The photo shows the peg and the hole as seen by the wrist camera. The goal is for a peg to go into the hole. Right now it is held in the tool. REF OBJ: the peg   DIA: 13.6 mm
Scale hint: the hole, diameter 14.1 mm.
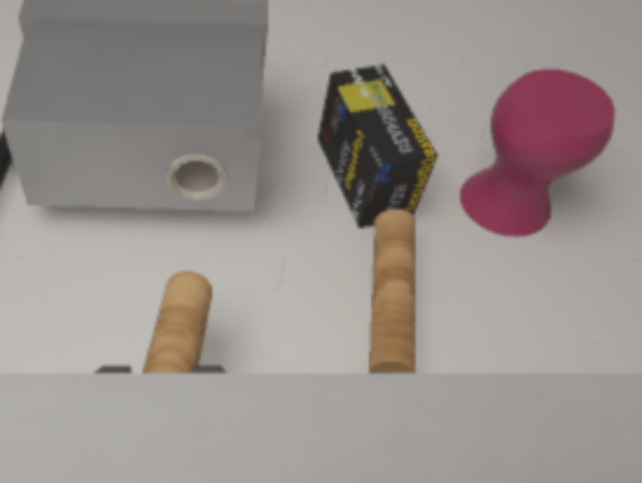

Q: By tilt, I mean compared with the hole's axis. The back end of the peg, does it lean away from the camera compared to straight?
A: No
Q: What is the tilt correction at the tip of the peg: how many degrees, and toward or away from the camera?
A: 16° toward the camera
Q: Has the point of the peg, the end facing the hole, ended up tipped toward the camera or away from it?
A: Away from it
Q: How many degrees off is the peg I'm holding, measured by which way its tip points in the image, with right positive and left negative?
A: 6°
